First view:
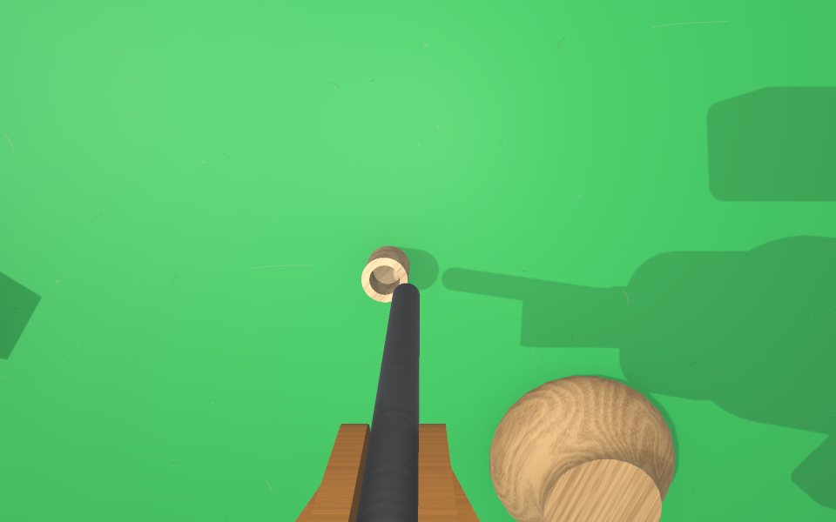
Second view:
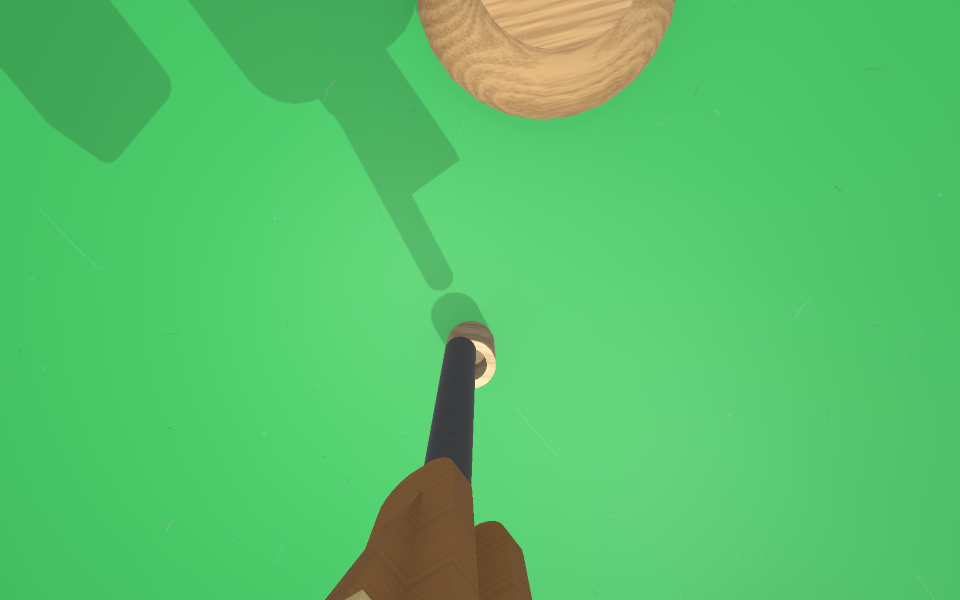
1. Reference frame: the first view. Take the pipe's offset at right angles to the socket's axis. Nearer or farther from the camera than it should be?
farther
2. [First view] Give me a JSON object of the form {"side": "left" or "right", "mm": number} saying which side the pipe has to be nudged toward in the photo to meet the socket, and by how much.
{"side": "left", "mm": 8}
